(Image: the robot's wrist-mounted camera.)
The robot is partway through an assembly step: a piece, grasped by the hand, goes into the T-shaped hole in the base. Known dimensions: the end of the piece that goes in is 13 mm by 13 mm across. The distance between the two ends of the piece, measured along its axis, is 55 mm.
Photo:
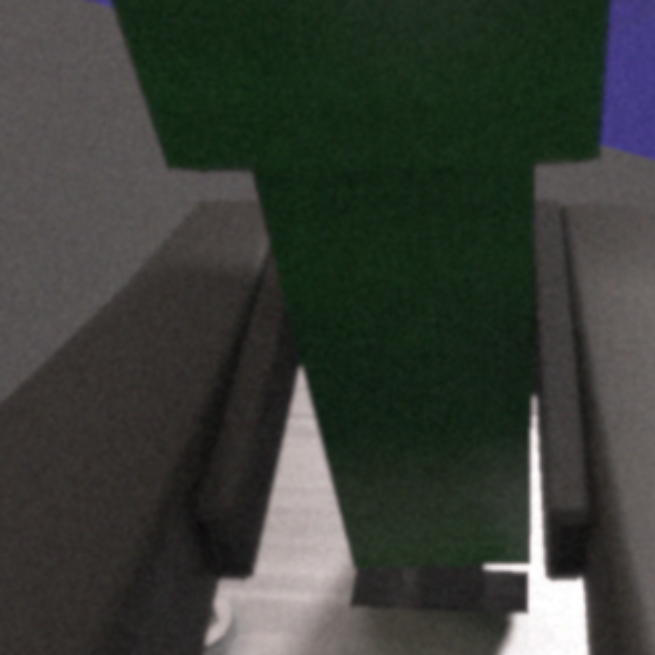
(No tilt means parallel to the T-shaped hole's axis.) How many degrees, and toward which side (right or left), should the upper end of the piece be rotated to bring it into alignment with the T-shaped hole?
3° to the right
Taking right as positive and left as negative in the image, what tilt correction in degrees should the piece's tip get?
-3°
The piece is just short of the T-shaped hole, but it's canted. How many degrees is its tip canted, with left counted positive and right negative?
-3°
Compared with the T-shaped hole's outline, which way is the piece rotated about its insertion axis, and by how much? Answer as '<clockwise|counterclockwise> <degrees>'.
counterclockwise 2
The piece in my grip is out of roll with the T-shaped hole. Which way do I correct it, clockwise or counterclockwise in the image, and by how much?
Clockwise, by 2°.
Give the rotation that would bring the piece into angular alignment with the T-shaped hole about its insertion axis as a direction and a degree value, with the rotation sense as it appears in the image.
clockwise 2 deg
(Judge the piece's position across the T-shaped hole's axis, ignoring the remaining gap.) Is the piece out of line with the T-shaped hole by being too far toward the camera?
No
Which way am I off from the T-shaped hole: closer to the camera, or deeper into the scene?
Deeper into the scene.
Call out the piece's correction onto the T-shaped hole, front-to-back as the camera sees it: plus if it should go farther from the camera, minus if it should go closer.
-1.5 mm
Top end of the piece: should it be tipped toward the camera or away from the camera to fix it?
away
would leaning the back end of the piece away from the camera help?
yes
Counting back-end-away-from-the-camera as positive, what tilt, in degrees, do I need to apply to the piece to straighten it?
6 degrees
